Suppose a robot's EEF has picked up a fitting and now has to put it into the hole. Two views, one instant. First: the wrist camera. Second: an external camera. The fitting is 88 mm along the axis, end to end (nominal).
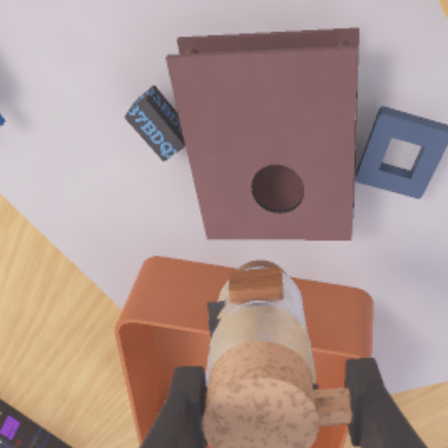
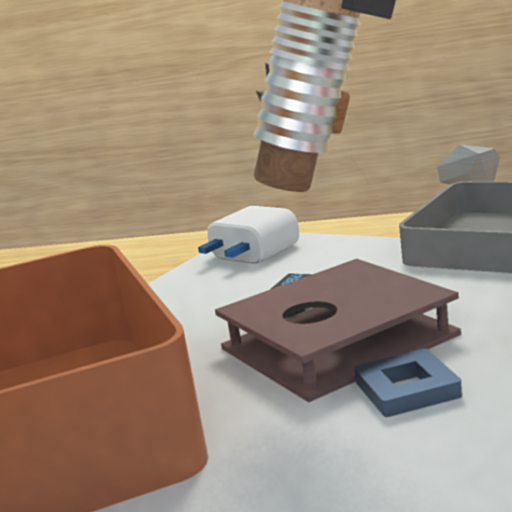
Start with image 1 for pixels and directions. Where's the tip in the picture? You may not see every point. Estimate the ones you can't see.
(260, 288)
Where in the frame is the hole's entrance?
(277, 190)
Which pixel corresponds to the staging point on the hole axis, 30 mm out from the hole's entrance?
(268, 229)
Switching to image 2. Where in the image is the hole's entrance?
(309, 312)
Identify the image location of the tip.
(281, 183)
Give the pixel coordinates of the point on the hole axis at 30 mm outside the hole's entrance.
(301, 248)
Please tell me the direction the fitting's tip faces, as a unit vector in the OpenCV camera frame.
[-0.21, 0.92, 0.33]
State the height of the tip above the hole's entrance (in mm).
60.4 mm
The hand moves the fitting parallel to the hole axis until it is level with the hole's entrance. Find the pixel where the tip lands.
(300, 316)
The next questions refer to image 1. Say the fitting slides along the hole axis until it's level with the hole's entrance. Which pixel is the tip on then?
(279, 200)
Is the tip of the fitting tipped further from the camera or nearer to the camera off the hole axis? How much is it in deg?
further, 20 degrees
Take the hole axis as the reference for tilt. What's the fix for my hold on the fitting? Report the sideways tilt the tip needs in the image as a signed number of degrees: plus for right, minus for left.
5°
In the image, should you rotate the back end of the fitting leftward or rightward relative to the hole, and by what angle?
Leftward, 5°
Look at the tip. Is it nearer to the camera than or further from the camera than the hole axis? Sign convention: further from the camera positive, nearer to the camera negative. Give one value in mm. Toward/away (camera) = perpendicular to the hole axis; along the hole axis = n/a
5.1
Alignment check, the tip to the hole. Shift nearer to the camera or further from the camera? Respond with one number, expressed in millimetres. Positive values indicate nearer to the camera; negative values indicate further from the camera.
5.1
